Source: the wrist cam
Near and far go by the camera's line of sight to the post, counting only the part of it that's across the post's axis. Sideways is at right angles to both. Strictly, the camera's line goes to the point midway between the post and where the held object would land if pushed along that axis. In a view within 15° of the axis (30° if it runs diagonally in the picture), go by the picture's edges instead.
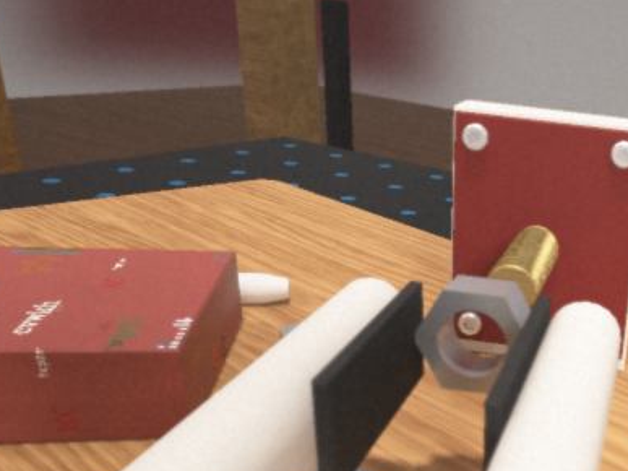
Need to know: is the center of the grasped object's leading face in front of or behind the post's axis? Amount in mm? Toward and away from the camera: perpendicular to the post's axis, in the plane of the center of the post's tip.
1.1 mm in front

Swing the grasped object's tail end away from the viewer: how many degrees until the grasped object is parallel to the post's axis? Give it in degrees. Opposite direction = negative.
2
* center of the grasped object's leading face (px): [486, 325]
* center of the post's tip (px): [510, 290]
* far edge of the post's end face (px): [498, 310]
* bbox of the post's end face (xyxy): [485, 265, 536, 314]
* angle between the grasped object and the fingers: 3°
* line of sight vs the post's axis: 23°
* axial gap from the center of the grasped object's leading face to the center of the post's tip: 24.1 mm
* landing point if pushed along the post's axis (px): [511, 285]
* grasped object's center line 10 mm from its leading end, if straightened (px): [473, 346]
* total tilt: 3°
